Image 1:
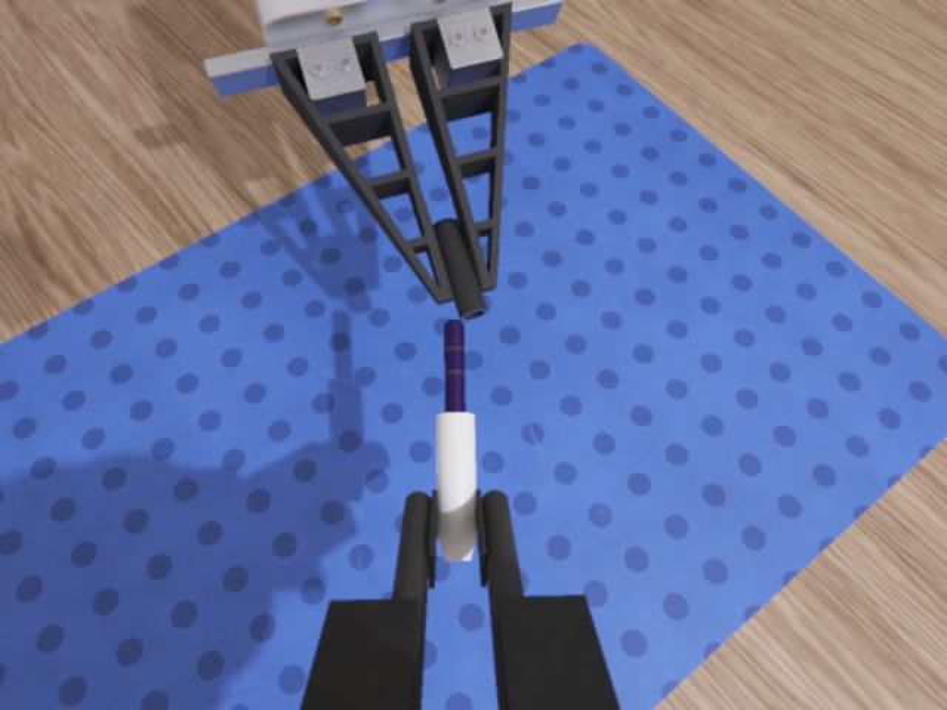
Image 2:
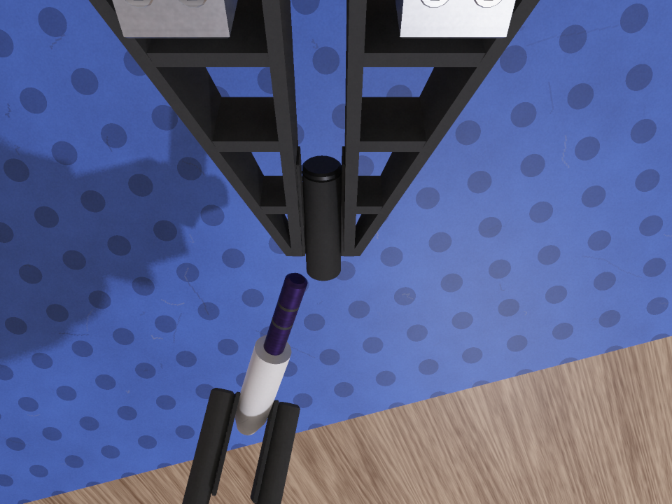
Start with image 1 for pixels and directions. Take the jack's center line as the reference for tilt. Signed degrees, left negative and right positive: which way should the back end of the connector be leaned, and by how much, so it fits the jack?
+16°

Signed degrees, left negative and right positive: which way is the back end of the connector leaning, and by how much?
-16°

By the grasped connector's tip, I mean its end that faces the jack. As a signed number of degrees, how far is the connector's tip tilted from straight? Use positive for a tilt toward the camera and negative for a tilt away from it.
-3°

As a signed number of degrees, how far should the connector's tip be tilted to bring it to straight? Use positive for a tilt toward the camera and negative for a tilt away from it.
+3°

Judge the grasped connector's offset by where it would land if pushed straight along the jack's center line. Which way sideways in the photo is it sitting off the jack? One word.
left

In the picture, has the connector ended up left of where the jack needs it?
Yes

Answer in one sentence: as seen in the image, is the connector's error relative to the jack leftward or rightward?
Its error is leftward.

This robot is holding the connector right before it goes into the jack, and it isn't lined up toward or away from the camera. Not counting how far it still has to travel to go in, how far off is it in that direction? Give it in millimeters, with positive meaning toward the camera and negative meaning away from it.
+3.6 mm
